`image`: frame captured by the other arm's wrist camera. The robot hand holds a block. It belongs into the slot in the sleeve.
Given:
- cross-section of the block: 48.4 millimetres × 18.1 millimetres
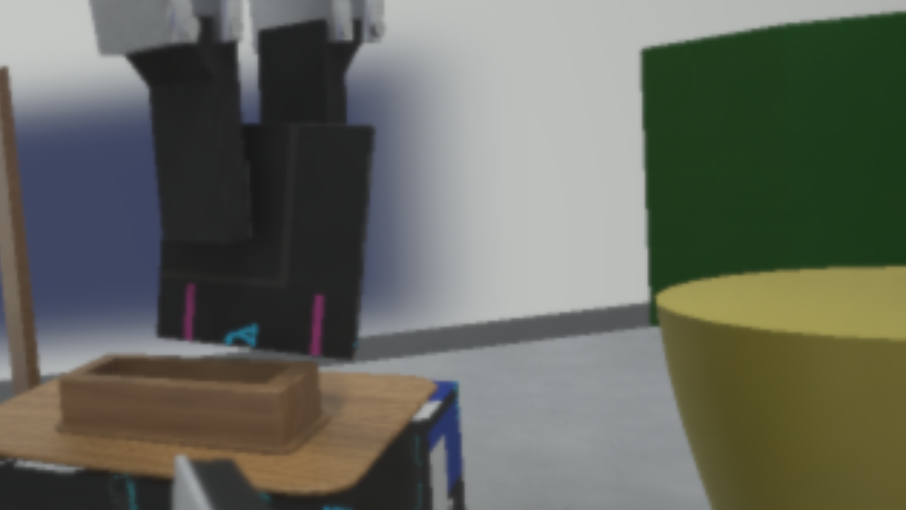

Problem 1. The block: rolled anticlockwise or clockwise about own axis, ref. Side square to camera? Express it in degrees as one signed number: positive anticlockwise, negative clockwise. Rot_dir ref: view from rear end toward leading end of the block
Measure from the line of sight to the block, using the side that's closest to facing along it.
-8
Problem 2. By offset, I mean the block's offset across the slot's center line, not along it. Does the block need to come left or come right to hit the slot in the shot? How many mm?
Left, 18.6 mm
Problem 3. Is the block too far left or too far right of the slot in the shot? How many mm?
Right, 18.6 mm
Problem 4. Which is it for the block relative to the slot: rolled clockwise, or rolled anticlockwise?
Anticlockwise
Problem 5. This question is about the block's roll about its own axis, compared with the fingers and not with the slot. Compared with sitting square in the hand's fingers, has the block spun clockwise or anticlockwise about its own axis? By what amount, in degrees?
Anticlockwise, 28°
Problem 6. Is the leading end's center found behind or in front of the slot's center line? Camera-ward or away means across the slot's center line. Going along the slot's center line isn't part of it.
Behind
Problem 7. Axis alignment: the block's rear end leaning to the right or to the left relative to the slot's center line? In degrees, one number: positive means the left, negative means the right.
-8
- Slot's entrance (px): (183, 369)
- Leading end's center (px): (256, 342)
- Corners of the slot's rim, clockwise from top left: (81, 373), (116, 357), (293, 365), (265, 384)
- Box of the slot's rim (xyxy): [81, 357, 293, 384]
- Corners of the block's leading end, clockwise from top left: (158, 338), (174, 326), (355, 347), (350, 360)
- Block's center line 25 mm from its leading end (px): (262, 248)
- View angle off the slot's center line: 77°
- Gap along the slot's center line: 3.5 mm
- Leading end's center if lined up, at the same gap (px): (182, 356)
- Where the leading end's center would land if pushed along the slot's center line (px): (257, 355)
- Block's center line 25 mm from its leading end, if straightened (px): (248, 248)
